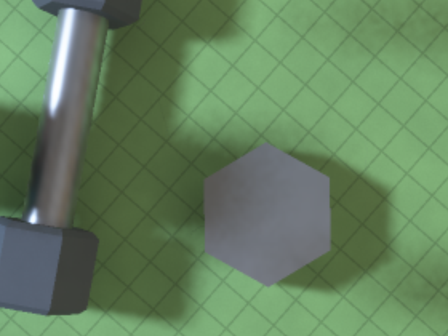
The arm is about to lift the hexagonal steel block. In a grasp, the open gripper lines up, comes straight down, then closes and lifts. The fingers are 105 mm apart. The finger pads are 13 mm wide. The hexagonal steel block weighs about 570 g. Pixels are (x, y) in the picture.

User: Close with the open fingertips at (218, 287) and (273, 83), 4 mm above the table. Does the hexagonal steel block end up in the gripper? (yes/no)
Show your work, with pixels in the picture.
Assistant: Way in: clear.
The fingers overlap it by 20 mm from their tips.
Width at the pads: 61 mm
Once gripped, the pads press on it about 10° from head-on.
Weight: about 570 g
Center of mass: (265, 214), 13 mm horizontally from the middle of where it's gripped
The pads can hold that.
Answer: yes
